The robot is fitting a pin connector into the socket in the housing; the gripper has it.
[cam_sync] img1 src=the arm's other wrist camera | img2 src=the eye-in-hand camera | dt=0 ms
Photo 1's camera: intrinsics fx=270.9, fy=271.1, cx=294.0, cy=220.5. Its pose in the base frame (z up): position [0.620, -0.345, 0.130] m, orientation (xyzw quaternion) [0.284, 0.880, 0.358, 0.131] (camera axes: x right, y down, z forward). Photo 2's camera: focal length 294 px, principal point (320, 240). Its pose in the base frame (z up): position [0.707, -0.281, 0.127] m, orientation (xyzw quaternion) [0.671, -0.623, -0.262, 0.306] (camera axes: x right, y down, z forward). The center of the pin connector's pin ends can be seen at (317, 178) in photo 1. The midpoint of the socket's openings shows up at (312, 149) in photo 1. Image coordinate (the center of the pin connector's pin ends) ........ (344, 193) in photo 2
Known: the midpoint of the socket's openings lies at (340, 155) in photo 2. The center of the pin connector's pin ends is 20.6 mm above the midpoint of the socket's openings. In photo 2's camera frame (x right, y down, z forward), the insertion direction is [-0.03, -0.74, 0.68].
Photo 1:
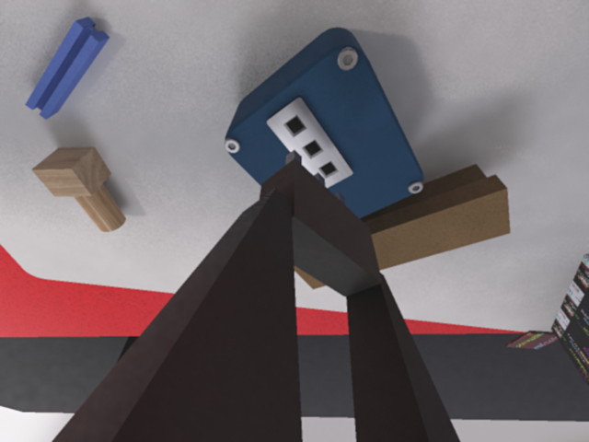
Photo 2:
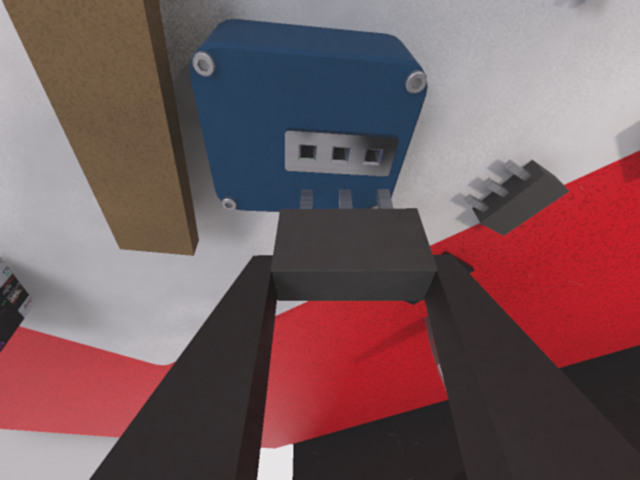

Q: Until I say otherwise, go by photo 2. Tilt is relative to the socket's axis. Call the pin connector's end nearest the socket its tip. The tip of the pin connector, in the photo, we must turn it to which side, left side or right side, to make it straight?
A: left
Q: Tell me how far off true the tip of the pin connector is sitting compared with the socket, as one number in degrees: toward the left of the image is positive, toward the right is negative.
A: -2°
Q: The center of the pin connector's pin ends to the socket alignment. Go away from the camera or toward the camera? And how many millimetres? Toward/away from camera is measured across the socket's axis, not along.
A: 1 mm toward
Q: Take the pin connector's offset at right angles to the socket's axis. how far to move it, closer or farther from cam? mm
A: closer, 1 mm
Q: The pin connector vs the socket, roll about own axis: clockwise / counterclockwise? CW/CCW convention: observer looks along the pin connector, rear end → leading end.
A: counterclockwise
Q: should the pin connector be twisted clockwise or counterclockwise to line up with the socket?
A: clockwise
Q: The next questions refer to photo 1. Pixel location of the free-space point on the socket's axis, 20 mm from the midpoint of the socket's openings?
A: (313, 179)
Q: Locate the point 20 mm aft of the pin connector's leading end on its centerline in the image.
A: (320, 220)
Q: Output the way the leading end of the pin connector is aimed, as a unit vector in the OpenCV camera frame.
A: [0.01, -0.73, 0.68]
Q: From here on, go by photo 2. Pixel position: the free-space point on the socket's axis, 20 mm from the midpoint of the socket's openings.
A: (345, 189)
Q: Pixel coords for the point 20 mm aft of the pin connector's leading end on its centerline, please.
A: (348, 239)
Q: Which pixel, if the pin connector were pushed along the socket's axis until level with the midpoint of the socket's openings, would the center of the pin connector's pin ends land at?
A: (339, 158)
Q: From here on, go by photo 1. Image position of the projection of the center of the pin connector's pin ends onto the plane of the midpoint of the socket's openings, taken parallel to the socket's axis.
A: (315, 147)
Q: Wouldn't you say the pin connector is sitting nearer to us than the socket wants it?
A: Yes
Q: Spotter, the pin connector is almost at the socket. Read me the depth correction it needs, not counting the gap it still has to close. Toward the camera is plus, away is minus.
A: -1 mm
